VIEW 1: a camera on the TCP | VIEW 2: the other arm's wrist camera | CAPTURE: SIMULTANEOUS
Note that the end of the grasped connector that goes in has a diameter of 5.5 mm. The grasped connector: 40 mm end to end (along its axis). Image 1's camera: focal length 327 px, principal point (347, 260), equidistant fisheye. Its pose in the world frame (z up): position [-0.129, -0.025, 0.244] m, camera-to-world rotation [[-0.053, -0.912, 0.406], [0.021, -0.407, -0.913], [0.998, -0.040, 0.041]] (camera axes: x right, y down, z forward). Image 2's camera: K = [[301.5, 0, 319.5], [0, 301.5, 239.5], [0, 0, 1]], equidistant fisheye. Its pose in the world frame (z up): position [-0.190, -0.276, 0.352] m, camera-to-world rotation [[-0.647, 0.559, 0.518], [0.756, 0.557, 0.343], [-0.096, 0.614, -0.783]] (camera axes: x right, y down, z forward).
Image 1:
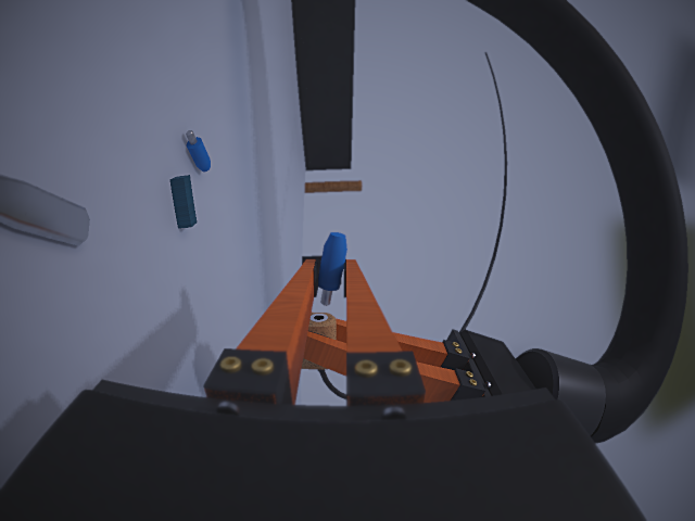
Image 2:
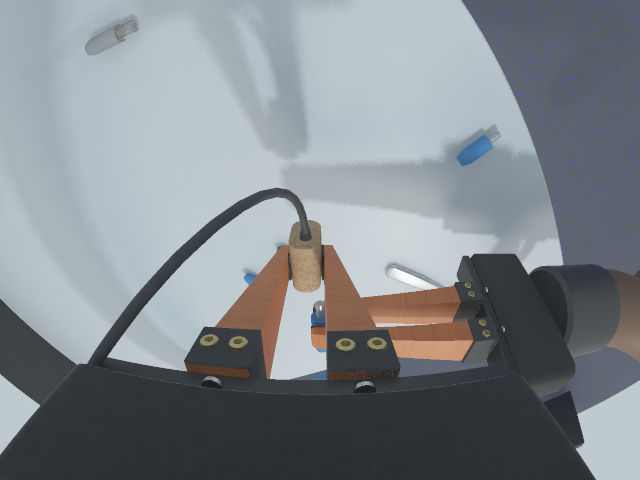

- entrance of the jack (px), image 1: (318, 317)
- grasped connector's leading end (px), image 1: (325, 304)
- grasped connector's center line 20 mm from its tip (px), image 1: (331, 270)
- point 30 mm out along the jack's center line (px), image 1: (317, 268)
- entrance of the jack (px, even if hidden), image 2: (308, 282)
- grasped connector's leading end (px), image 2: (319, 302)
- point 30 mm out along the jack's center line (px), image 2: (310, 315)
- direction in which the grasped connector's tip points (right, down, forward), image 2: [-0.04, -0.90, -0.43]
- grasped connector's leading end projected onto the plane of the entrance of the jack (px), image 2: (319, 288)
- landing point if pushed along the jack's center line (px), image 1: (325, 323)
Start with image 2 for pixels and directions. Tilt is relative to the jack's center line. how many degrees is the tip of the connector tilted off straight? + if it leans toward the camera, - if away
-10.7°
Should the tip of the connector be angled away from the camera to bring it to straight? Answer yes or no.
no
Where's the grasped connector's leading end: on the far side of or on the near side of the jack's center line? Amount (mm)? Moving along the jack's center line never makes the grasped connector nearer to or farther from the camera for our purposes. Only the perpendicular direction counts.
near side, 4.9 mm
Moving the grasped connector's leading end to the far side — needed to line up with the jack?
yes
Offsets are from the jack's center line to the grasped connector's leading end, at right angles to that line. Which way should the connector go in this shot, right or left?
It should go left.
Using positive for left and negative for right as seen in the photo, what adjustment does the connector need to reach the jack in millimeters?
+6.1 mm
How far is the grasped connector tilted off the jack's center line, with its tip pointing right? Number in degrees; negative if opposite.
-0.8
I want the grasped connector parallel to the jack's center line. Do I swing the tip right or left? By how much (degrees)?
right, 0.8°
